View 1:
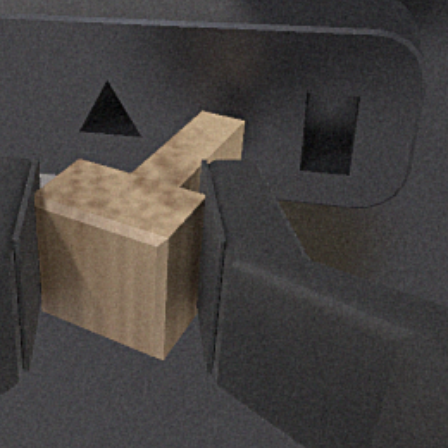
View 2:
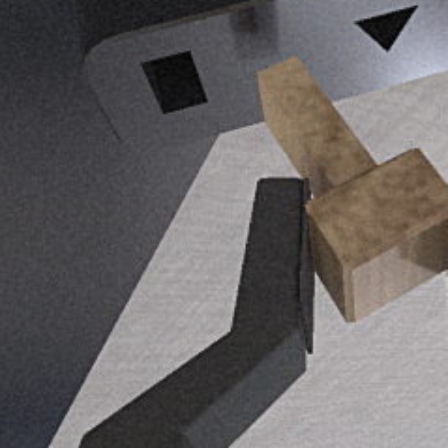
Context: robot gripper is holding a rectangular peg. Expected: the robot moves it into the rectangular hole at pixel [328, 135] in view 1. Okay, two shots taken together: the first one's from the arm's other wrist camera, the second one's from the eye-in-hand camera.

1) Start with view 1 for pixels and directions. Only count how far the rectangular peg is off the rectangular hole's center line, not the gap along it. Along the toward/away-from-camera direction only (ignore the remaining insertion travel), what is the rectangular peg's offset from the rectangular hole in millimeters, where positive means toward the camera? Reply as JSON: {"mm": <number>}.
{"mm": -3.8}
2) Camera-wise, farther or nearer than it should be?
Farther
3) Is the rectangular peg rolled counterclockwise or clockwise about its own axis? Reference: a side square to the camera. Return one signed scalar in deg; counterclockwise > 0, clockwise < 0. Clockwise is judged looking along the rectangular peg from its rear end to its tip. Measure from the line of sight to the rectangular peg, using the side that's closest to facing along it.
34
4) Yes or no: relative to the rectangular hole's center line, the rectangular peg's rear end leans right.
No
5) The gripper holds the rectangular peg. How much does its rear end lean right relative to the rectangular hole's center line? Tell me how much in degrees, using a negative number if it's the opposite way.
-13
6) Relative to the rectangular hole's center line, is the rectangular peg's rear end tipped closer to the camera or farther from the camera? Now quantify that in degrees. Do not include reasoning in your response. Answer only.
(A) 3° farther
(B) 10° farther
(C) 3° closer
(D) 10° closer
A
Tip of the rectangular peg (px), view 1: (220, 152)
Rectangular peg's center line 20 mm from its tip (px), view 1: (168, 206)
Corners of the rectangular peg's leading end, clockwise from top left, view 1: (202, 111), (244, 120), (237, 193), (197, 181)
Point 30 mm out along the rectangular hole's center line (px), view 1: (319, 222)
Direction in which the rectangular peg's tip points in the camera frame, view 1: [0.50, -0.45, 0.74]
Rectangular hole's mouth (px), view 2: (176, 83)
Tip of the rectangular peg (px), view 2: (280, 90)
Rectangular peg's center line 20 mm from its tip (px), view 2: (335, 169)
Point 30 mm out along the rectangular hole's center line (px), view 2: (206, 221)
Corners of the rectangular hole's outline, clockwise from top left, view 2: (140, 63), (190, 50), (208, 102), (163, 114)
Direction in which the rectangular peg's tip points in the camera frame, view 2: [-0.52, -0.67, 0.53]
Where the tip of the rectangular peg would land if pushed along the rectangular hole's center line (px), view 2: (268, 54)
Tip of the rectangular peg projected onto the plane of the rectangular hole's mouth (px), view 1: (228, 131)
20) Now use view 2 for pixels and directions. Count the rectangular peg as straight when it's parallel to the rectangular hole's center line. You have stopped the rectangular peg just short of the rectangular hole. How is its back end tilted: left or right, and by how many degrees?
Right, 13°
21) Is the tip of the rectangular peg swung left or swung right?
It's swung left.
